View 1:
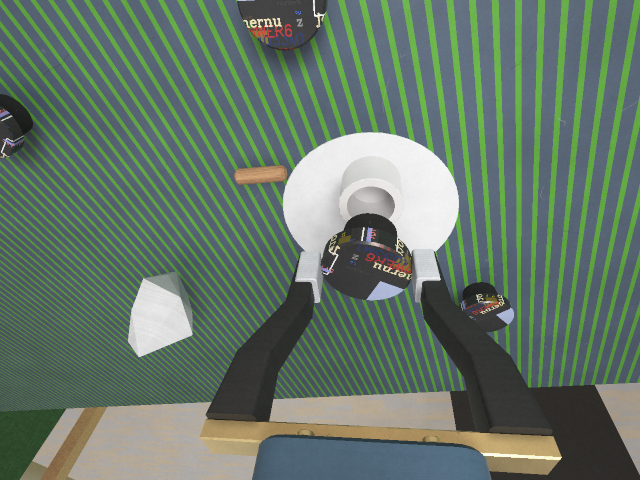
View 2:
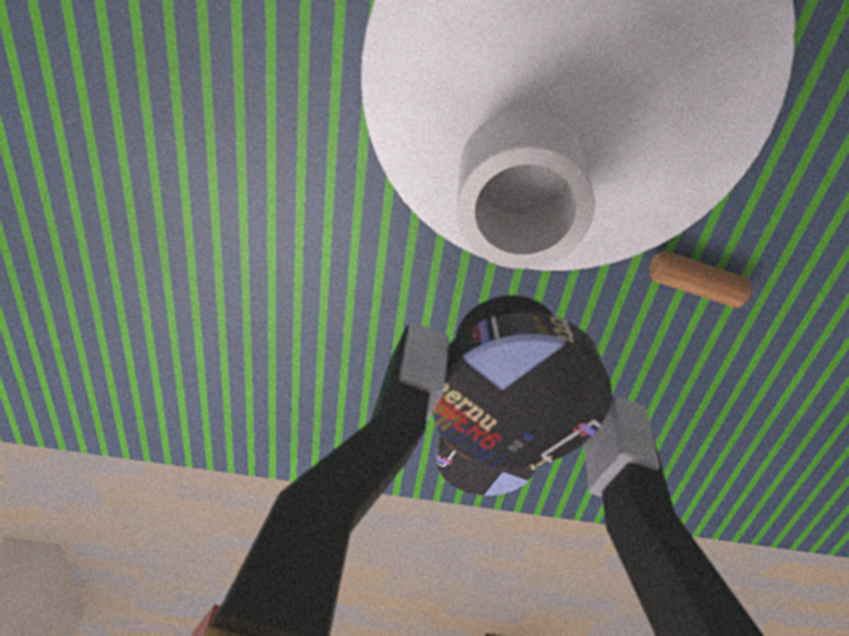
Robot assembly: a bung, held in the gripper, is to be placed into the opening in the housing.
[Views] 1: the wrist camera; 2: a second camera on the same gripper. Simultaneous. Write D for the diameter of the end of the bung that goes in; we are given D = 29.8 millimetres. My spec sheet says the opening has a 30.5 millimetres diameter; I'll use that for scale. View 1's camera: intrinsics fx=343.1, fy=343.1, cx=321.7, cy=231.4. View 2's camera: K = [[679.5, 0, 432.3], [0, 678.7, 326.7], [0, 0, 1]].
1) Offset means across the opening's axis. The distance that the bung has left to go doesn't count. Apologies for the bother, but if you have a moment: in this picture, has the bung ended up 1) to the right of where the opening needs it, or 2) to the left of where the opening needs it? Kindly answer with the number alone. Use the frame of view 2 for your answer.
2
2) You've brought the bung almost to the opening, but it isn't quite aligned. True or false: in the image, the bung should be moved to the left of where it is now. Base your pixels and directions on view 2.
False
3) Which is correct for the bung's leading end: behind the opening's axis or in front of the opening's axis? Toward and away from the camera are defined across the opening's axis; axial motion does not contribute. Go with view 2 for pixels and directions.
Behind
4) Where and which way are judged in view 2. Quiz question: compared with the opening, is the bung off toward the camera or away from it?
Away from it
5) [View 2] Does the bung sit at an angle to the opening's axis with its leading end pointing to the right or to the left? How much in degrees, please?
6.0° left
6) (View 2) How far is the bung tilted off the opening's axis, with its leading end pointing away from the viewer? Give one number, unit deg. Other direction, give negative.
+1.0
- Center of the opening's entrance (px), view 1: (370, 206)
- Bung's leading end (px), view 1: (370, 233)
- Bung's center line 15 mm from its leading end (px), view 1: (367, 254)
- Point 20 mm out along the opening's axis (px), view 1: (370, 226)
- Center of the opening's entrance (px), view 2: (525, 211)
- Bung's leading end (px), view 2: (506, 337)
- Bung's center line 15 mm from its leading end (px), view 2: (515, 374)
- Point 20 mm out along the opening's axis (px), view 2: (528, 246)
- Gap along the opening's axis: 44.2 mm
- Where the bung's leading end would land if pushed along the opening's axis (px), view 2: (502, 249)
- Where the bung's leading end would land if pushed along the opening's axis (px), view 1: (370, 186)
